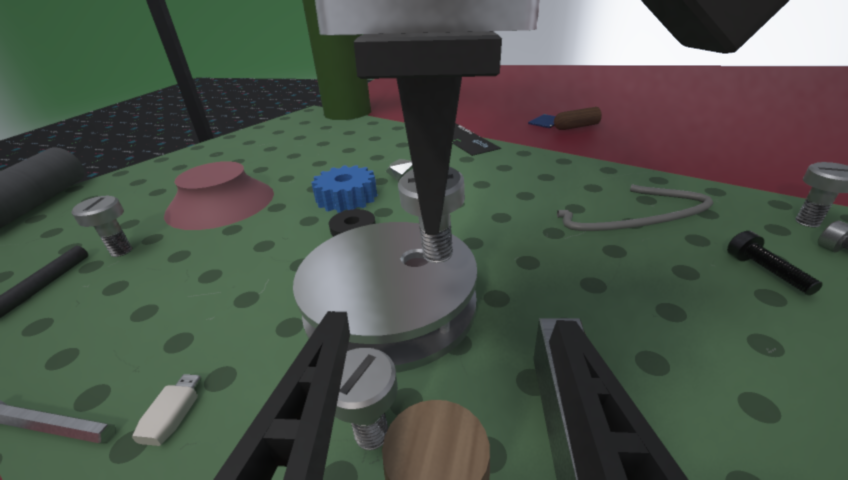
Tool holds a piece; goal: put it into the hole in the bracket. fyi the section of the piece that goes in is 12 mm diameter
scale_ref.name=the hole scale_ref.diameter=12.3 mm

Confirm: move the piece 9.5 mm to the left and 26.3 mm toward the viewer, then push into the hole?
No. That move goes the wrong way. Swing the piece's tail end 3 degrees to the right and 3 degrees away from the viewer, pivoting on its leading end. Move the piece 9.5 mm to the left and 26.3 mm away from the viewer. Then guide it straight in.
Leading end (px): [438, 254]
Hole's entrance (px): [416, 257]
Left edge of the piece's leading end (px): [423, 255]
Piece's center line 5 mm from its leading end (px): [437, 243]
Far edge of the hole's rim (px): [415, 250]
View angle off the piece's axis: 51 degrees
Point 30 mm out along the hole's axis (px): [411, 201]
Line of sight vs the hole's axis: 54 degrees
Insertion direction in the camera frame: [0.05, 0.82, 0.57]
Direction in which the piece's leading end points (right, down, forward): [0.09, 0.78, 0.62]
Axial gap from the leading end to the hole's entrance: 19.9 mm
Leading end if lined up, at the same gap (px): [413, 221]
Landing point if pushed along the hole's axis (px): [439, 292]
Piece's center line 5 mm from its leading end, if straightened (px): [437, 243]
